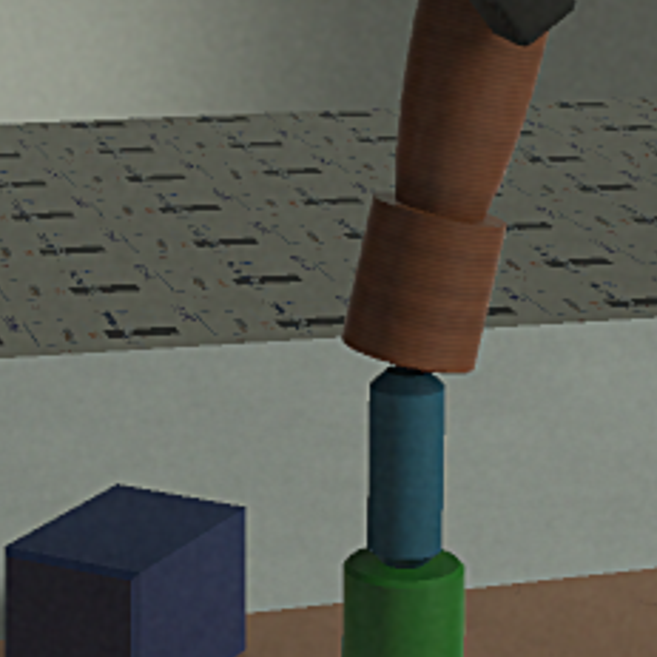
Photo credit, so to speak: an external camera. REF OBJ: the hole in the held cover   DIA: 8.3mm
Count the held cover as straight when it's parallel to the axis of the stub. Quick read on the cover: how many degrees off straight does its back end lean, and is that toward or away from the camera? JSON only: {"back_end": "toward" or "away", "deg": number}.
{"back_end": "away", "deg": 5}
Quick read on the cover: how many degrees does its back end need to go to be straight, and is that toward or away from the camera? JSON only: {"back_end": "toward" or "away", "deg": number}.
{"back_end": "toward", "deg": 5}
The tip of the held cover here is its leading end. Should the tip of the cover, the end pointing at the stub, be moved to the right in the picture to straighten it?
Yes
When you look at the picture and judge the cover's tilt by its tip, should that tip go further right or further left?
The tip should go further right.
